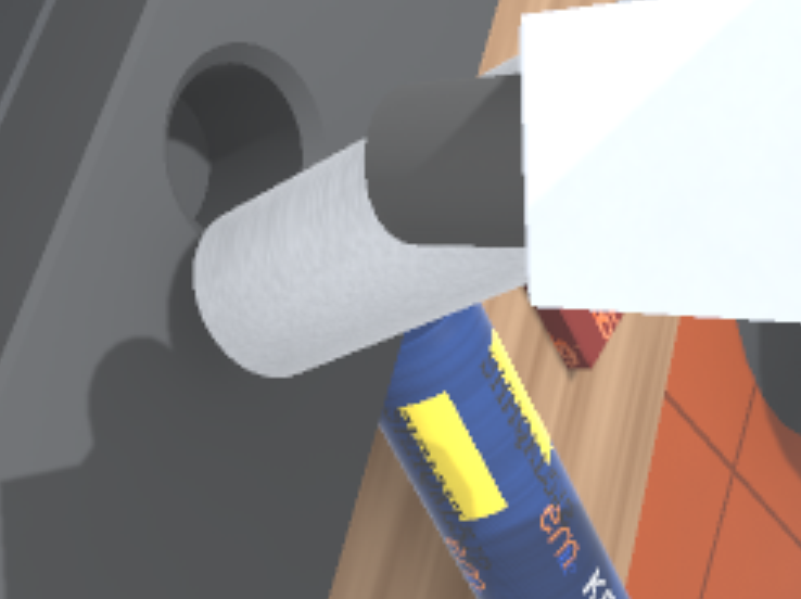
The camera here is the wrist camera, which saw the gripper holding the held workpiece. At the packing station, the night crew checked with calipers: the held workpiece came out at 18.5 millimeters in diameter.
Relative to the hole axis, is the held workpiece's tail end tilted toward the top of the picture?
yes

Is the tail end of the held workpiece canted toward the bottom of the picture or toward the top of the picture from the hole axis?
up

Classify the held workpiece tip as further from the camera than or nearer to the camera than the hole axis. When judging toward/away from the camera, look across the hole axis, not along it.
nearer

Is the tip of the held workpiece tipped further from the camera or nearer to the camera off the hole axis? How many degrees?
1° further

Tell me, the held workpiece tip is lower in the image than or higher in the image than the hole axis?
lower

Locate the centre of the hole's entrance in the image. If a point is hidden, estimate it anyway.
[250, 150]

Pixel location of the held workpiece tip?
[265, 291]

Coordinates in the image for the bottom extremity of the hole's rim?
[255, 240]

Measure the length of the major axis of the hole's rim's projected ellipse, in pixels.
181

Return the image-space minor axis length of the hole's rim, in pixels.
134

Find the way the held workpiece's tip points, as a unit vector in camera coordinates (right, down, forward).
[-0.68, 0.35, 0.64]

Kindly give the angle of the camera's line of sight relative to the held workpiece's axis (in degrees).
43

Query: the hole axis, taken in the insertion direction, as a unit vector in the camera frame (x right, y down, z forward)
[-0.74, 0.07, 0.66]

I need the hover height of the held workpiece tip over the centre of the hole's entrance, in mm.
5.9

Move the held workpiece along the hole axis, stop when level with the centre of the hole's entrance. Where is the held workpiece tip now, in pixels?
[228, 292]
